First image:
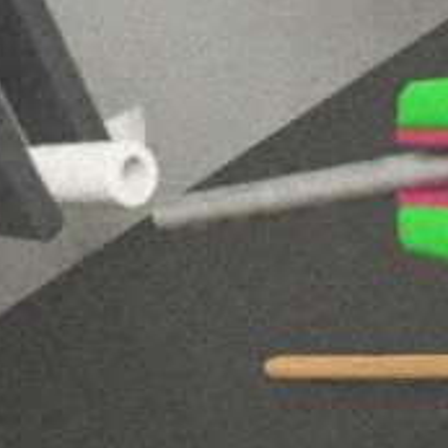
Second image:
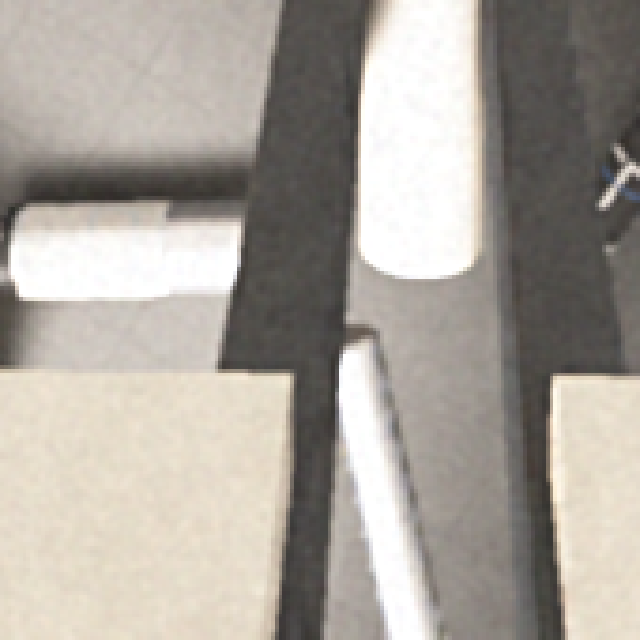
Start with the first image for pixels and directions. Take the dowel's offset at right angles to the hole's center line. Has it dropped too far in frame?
Yes

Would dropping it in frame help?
No

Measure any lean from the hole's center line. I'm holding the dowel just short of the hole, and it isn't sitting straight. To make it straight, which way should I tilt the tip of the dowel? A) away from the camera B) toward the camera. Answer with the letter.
A

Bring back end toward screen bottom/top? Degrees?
Toward screen bottom, 7.0°

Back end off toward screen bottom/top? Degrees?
Toward screen top, 7.0°

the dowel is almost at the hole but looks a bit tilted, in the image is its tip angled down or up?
its tip is angled down.

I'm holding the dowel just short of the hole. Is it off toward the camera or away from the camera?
It's off toward the camera.

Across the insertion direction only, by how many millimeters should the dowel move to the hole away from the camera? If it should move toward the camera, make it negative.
+2.5 mm
